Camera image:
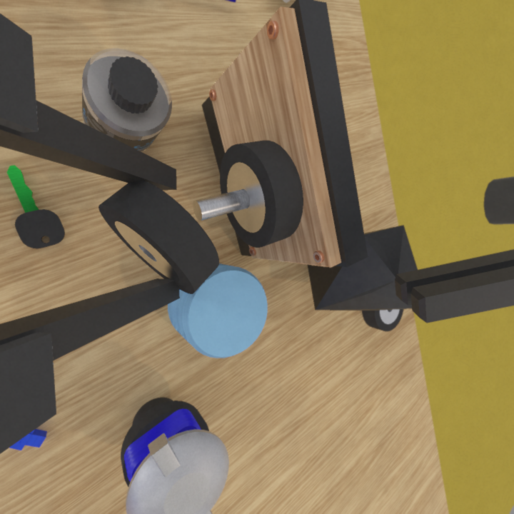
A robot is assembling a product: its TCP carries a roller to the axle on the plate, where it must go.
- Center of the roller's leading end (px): (175, 227)
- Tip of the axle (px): (197, 210)
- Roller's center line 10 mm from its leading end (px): (159, 242)
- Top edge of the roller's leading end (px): (132, 179)
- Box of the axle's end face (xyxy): [192, 200, 202, 220]
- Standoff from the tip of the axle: 12 mm
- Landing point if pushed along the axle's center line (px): (199, 220)
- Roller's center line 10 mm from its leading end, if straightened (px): (154, 233)

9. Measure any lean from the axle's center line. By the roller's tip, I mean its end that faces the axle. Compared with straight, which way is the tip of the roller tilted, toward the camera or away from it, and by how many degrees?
Away from the camera, 4.0°

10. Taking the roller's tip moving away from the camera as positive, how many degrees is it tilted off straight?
4.0°

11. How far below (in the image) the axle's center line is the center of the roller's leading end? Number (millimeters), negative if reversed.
5

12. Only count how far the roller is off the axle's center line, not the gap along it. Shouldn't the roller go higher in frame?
Yes

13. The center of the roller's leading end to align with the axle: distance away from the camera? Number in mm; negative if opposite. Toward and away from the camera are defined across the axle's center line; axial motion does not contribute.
-2
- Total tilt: 26.3°
